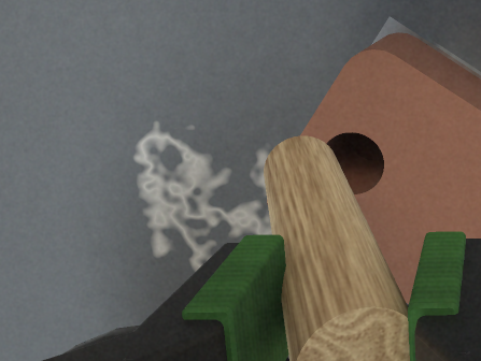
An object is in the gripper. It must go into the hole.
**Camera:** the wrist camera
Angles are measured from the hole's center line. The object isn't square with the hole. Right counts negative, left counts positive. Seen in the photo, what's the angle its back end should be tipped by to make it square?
22°
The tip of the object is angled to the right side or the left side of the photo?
It is angled to the left side.
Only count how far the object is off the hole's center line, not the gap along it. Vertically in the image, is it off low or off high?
High
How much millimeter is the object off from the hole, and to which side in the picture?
7 mm to the left
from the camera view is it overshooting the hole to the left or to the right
to the left
